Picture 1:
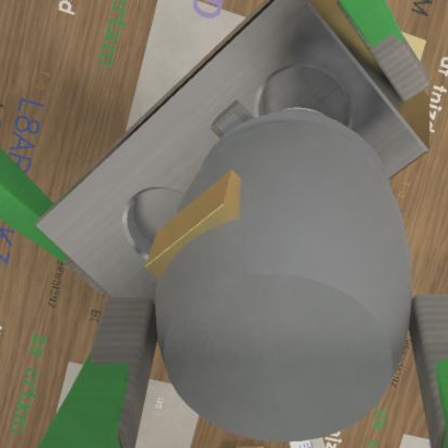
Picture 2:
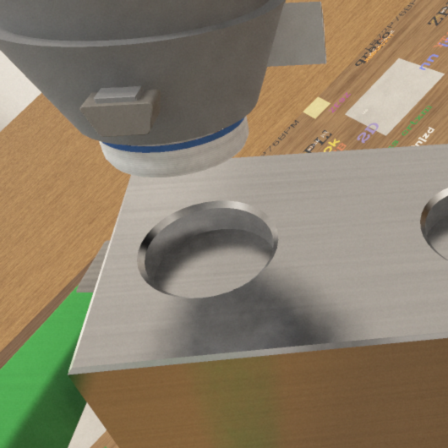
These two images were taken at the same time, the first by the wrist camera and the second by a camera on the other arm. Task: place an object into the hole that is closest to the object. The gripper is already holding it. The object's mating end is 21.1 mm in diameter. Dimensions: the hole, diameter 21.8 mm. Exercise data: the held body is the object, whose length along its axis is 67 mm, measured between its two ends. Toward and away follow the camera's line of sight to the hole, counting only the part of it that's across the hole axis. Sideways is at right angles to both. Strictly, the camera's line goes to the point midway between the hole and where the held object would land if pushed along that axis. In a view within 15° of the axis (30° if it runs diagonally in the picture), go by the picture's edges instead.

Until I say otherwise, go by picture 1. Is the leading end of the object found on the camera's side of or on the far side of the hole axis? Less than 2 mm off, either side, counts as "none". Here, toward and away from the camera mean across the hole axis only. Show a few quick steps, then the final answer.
Picture 1: leading end at (298, 151), hole at (303, 114)
Picture 2: leading end at (179, 144), hole at (209, 245)
Let g be the gap along the axis, d the offset away from picture 1's camera, and s the offset to the right in picture 1
s ≈ 2.2 mm
In picture 1 it looks 7.5 mm out along the axis: 0.35 g + 0.94 d - 0.02 s = 7.5
In picture 2 it looks 16.0 mm out along the axis: 0.74 g + 0.11 d + 0.67 s = 16.0
Solving: g = 19.5 mm, d = 0.8 mm
So: none

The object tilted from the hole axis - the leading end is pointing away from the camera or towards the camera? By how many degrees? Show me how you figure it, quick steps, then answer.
Leading end at (298, 151)
50 mm back along its center line: (284, 294)
If it were straight, that would be at (253, 264)
The difference has a component of 17.3 px away from the camera
At about 5.18 px/mm, that's 17.3 / 5.18 = 3.3 mm
Its rear end leans asin(3.3 / 50) = 4° that way, so its leading end points towards the camera
So: Towards, 4°

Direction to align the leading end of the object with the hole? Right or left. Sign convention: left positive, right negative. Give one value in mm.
2.2

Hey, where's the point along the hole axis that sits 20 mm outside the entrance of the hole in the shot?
(289, 145)

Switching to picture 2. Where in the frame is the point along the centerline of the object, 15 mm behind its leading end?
(154, 46)

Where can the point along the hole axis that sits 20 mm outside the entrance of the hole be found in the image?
(179, 151)

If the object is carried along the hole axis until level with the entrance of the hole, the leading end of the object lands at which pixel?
(208, 236)

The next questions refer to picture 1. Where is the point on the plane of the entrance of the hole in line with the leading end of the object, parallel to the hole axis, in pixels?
(310, 121)
